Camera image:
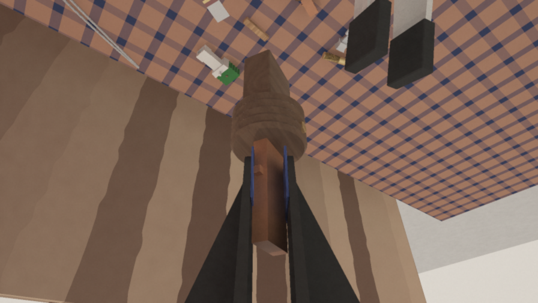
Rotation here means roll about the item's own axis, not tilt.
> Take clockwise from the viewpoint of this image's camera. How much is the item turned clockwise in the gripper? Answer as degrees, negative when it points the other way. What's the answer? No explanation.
-25.4
